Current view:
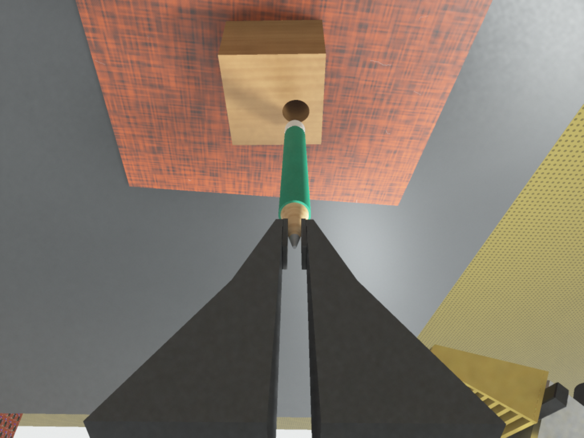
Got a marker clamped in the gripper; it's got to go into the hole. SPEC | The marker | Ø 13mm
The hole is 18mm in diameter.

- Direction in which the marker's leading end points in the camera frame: [0.01, -0.49, 0.87]
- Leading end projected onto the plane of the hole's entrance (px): (294, 119)
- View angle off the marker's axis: 16 degrees
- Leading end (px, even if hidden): (294, 129)
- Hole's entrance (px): (295, 111)

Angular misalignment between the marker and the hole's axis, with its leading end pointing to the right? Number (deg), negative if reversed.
0

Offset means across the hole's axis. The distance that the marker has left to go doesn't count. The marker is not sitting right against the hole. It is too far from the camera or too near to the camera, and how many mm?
Too far from the camera, by 6.3 mm.

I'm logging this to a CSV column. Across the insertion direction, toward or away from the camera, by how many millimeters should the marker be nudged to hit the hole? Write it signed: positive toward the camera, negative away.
6.3
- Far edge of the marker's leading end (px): (294, 137)
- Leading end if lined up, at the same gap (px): (296, 121)
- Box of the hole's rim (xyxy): [282, 99, 309, 122]
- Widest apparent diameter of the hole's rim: 27 px
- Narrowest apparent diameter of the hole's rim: 23 px
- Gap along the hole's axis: 10.7 mm

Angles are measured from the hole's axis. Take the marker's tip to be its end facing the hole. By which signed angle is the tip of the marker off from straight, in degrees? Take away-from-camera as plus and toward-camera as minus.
+21°
